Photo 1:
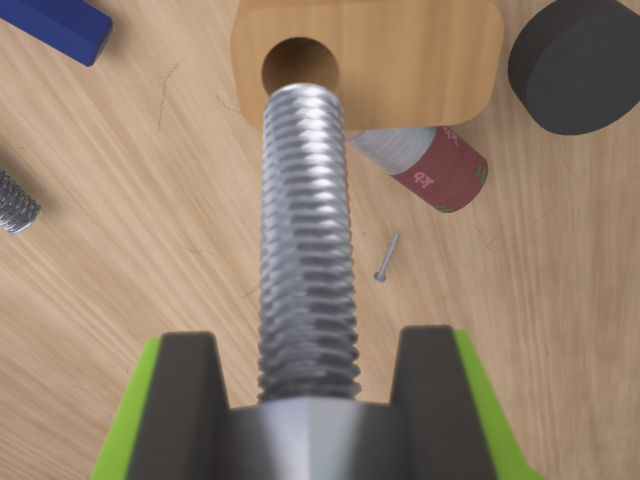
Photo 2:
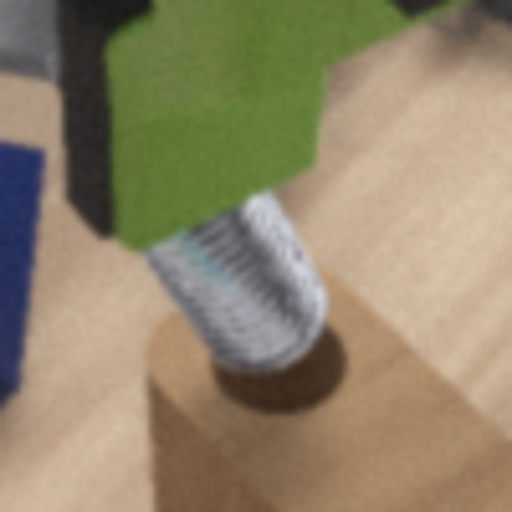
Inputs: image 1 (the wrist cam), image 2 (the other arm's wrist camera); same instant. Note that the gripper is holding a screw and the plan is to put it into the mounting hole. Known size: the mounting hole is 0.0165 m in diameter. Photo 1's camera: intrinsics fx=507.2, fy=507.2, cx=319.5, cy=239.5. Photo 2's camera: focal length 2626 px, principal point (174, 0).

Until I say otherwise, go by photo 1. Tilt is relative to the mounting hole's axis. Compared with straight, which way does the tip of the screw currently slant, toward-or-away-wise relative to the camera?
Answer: Toward the camera
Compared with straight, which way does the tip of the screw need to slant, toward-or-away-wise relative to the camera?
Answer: Away from the camera
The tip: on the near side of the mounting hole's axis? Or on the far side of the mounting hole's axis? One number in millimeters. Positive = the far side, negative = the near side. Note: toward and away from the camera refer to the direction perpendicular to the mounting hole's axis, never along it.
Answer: 2.5
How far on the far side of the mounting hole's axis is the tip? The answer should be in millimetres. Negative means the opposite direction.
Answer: 2.5
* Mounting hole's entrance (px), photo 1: (300, 76)
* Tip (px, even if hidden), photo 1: (303, 110)
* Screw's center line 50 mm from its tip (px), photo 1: (308, 360)
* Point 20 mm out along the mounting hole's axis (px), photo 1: (301, 123)
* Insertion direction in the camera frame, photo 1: [-0.04, -0.67, 0.74]
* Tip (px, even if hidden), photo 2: (263, 314)
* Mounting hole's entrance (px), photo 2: (278, 360)
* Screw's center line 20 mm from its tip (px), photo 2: (210, 230)
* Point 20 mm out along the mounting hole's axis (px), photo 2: (278, 247)
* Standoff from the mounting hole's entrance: 10.4 mm
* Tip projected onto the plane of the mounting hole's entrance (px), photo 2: (264, 372)
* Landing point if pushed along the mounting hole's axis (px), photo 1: (302, 87)
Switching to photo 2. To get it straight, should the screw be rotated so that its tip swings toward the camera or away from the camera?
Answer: Toward the camera
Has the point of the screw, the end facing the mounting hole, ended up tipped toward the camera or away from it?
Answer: Away from it
